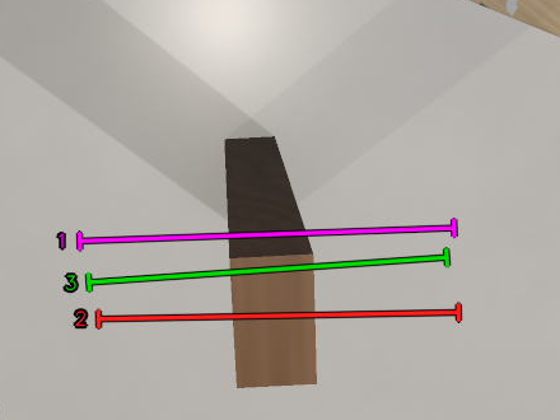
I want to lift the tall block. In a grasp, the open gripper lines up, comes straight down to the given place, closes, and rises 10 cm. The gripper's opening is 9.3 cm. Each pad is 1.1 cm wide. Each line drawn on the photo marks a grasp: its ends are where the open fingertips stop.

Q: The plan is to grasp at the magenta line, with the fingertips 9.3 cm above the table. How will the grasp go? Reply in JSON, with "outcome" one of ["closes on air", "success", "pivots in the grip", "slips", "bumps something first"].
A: {"outcome": "success"}
